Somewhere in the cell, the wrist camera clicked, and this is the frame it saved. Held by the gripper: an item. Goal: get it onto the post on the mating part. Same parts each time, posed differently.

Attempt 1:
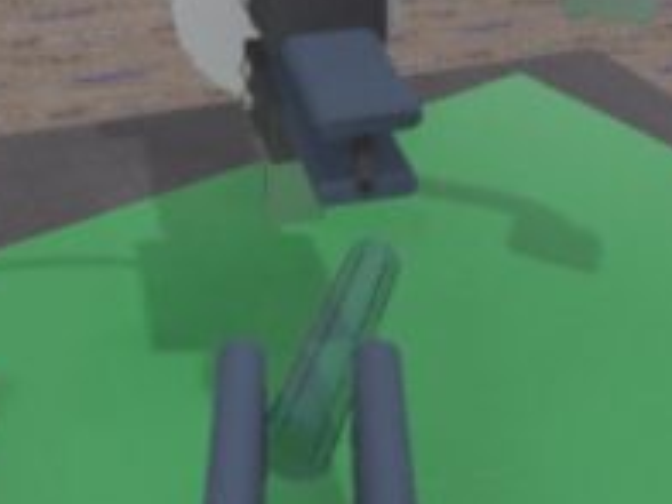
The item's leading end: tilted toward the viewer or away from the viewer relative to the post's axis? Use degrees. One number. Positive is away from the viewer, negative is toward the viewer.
15

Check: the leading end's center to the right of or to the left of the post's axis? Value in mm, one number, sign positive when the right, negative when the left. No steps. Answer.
0.2

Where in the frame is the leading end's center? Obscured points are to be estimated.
x=373, y=262

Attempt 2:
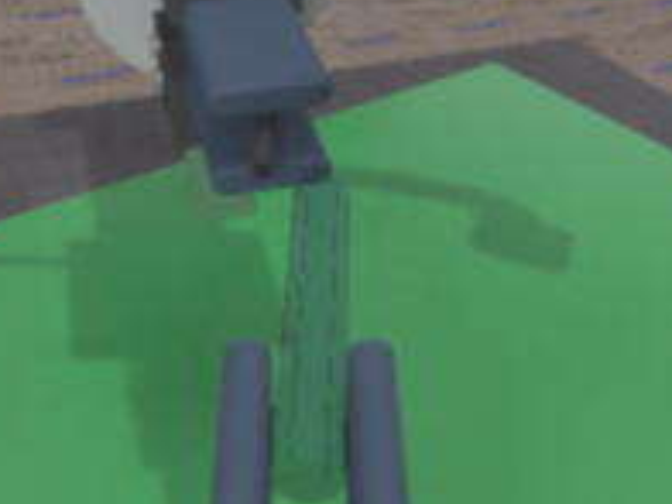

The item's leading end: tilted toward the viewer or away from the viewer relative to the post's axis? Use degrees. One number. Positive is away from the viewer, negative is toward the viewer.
-6

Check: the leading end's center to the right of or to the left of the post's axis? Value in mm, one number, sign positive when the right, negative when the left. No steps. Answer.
9.7

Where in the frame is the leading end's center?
x=322, y=195

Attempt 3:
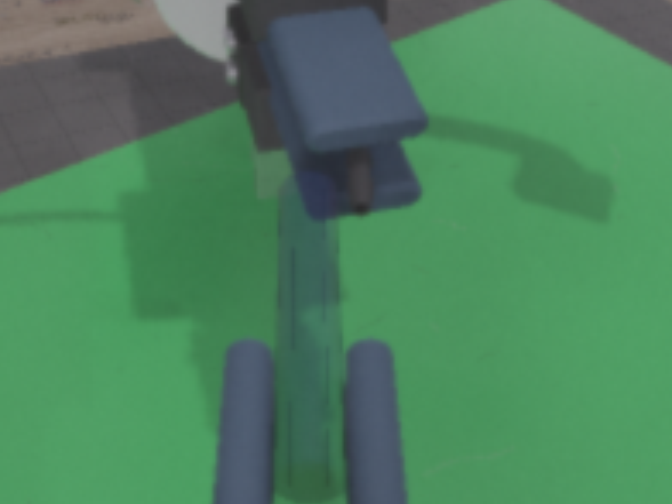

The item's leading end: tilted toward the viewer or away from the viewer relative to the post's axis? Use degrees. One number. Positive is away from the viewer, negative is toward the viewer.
0

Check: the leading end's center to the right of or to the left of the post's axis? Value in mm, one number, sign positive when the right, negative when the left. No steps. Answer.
-8.7

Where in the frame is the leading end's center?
x=308, y=191

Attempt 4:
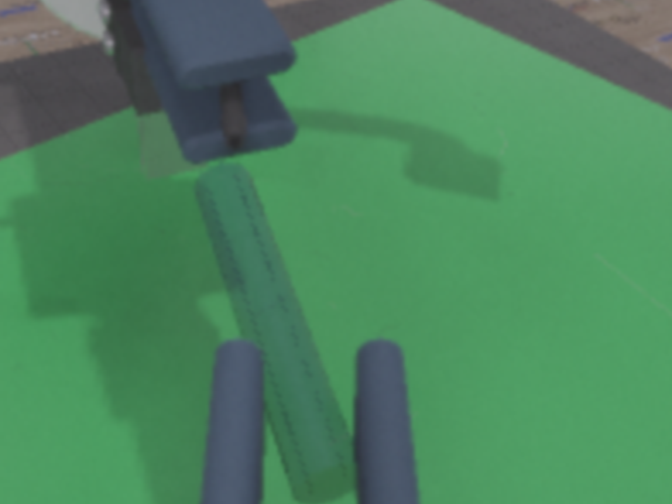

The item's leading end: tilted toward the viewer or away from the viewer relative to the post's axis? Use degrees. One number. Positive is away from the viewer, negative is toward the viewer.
-8

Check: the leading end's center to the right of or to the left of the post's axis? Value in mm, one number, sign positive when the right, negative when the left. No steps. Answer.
-2.6

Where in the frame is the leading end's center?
x=222, y=182

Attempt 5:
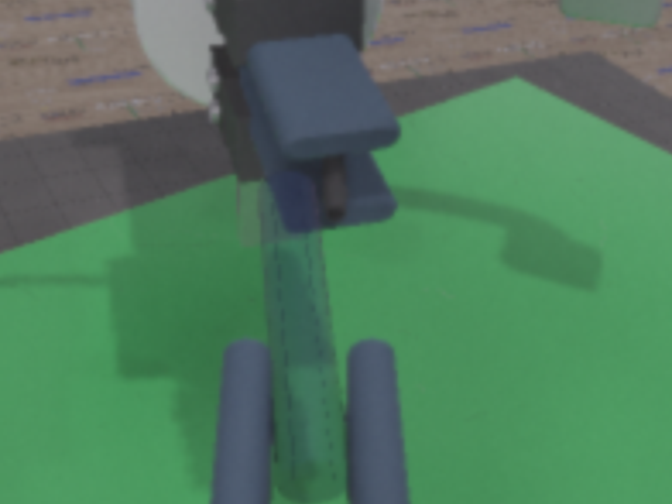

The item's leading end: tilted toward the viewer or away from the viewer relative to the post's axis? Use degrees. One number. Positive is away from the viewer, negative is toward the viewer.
-7

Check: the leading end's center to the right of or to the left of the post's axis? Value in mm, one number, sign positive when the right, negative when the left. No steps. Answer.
-8.0

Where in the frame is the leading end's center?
x=286, y=192

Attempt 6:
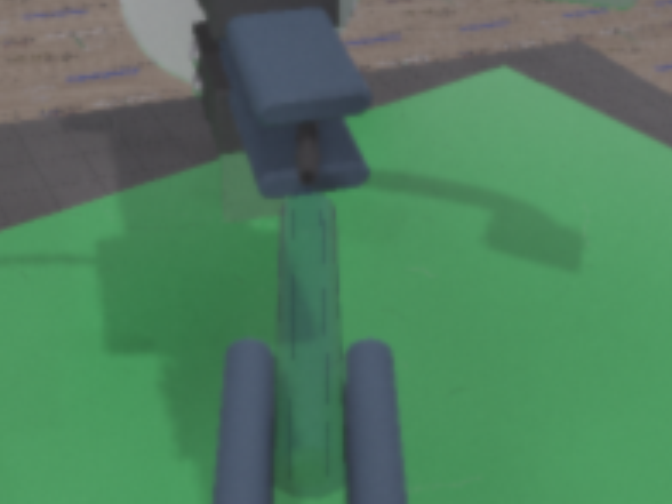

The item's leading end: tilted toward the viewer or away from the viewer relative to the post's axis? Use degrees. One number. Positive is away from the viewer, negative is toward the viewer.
0

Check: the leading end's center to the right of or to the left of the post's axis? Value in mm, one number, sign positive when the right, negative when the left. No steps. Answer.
0.0

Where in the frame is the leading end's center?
x=308, y=212

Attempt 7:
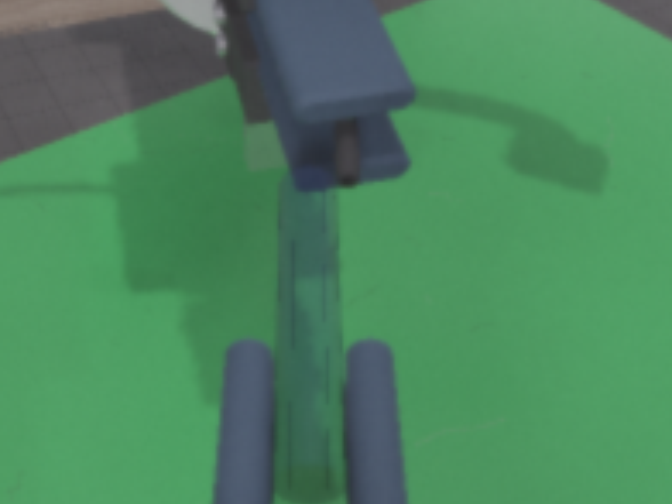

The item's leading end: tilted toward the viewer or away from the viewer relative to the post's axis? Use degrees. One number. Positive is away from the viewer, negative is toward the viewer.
0

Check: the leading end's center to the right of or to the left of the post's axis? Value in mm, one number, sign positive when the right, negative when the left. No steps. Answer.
-6.6

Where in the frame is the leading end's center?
x=308, y=186

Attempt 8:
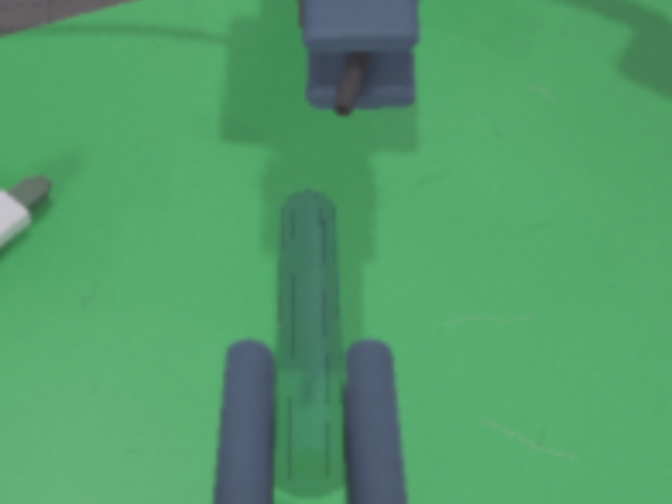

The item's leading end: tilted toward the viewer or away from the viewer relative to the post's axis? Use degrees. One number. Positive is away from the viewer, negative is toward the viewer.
21

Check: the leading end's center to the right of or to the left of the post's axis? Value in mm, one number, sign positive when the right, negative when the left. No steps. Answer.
-0.8

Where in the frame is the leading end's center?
x=308, y=212
